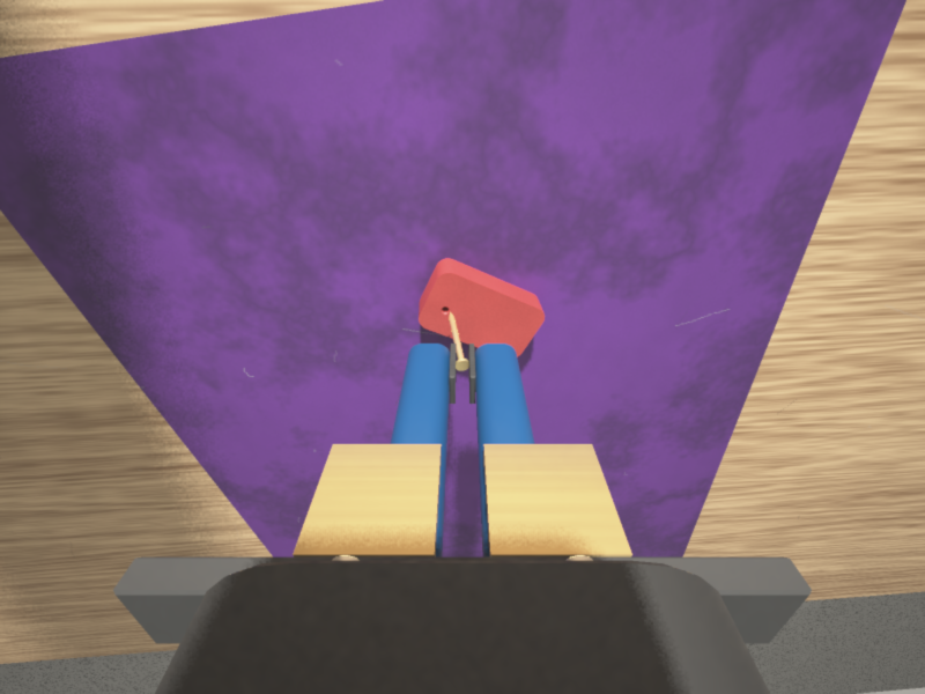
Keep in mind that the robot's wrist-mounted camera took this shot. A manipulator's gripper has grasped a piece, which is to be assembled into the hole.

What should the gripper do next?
Swing the piece's back end 5.4 degrees left and 6.8 degrees closer to the camera, pivoting on its tip. Move the piece 1.7 mm left and 2.8 mm farther from the camera. Then guide it straight in.

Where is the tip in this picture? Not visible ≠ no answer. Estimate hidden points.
(450, 312)

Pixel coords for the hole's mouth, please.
(445, 310)

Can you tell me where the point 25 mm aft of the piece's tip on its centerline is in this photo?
(461, 361)

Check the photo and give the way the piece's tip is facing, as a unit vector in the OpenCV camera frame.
[-0.16, -0.67, 0.72]

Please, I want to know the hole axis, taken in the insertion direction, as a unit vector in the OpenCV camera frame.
[-0.06, -0.59, 0.80]

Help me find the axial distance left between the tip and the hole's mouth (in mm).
6.0 mm

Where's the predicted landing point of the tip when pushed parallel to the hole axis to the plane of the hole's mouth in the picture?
(449, 303)
